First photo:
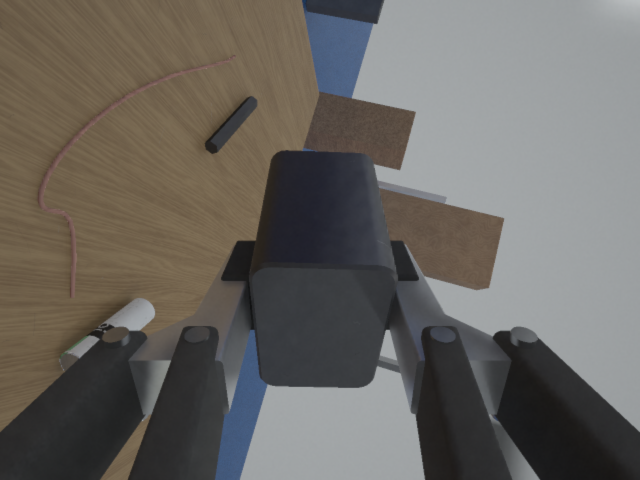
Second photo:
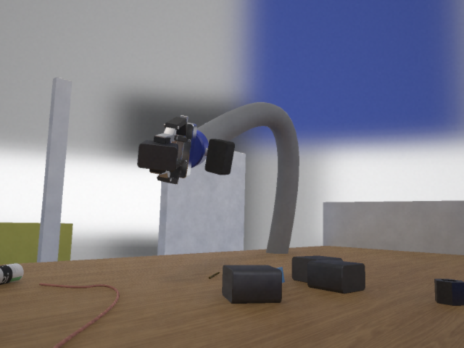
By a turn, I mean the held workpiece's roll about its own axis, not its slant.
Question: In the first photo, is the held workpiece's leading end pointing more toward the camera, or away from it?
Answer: away
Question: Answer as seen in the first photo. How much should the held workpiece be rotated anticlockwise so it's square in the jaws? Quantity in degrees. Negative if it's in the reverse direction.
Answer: +2
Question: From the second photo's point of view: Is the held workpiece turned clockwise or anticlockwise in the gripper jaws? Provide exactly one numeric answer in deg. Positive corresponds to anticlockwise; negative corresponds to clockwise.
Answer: +2
